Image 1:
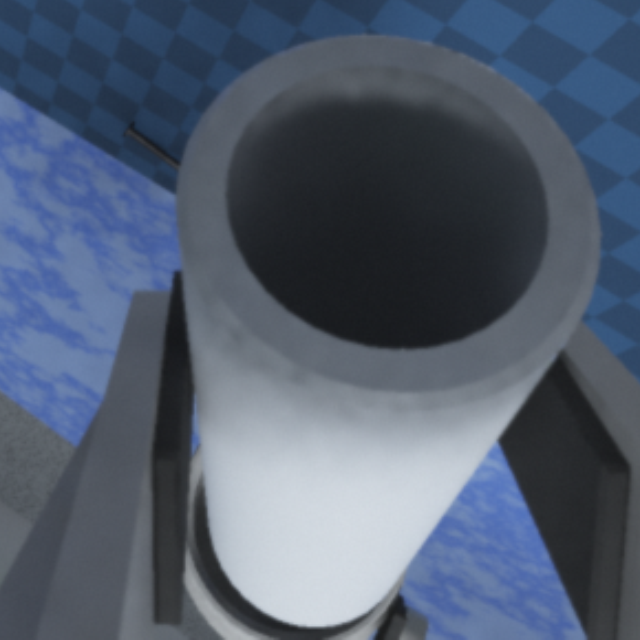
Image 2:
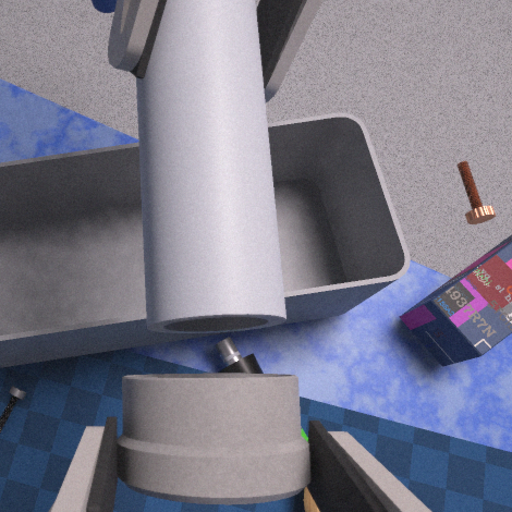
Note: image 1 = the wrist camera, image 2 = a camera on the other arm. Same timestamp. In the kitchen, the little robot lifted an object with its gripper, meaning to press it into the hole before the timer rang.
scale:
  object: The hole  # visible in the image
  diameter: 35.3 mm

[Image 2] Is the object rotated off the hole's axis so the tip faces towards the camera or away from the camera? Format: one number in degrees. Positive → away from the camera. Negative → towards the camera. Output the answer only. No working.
-3.5
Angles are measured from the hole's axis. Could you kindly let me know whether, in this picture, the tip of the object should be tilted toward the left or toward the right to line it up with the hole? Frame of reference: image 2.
The tip should be tilted toward the left.
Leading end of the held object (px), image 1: (307, 513)
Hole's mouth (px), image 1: (293, 516)
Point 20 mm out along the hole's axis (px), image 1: (298, 497)
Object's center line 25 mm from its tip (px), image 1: (317, 473)
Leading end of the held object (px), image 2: (215, 325)
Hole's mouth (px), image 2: (207, 375)
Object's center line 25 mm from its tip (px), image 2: (208, 225)
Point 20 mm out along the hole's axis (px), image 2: (204, 291)
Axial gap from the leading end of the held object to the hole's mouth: 11.9 mm
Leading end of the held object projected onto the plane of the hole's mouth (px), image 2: (216, 375)
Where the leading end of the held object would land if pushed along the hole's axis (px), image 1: (304, 523)
